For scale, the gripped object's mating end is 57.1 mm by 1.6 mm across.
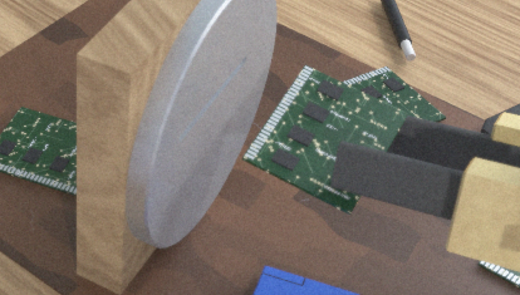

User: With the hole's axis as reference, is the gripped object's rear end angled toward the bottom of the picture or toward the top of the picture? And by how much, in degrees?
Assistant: Down, 6°
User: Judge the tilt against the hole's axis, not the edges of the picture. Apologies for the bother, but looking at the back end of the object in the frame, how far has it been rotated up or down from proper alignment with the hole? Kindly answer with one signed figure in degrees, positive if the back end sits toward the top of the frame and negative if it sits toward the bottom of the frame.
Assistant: -6°
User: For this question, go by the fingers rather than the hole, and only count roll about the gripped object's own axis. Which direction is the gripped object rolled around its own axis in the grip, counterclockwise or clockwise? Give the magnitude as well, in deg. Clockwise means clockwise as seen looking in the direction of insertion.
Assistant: Counterclockwise, 26°
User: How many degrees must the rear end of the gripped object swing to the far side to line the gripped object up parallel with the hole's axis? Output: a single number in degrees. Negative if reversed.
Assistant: -6
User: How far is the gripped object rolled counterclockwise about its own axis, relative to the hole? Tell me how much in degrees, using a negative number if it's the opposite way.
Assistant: 8
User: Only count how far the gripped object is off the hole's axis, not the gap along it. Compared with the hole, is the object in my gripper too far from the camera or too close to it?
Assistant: It's too far from the camera.
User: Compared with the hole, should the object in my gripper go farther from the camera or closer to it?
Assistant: It should go closer to the camera.
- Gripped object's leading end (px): x=274, y=110
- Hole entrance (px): x=214, y=97
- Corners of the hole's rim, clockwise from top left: x=246, y=55, x=245, y=62, x=179, y=143, x=179, y=136
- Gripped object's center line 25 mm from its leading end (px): x=331, y=138
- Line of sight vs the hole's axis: 73°
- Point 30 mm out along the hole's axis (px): x=284, y=123
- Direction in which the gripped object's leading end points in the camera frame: [-0.84, -0.46, 0.30]
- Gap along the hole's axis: 2.17 cm
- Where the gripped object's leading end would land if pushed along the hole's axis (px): x=224, y=92
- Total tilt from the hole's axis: 8°
